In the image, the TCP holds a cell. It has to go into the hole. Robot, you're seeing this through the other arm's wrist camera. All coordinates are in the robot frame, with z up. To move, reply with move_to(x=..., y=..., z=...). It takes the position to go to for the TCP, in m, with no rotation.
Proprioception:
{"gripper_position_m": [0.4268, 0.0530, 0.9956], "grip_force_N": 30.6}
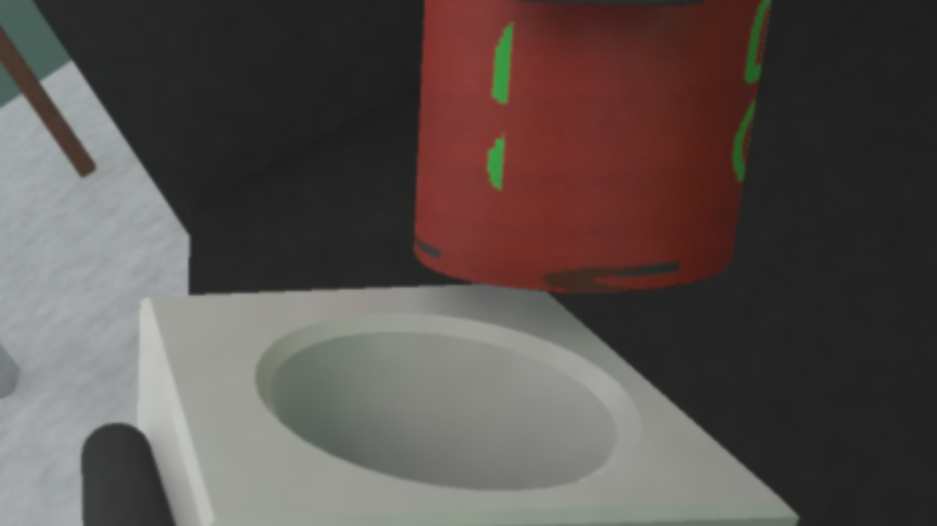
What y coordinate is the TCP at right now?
0.0530 m
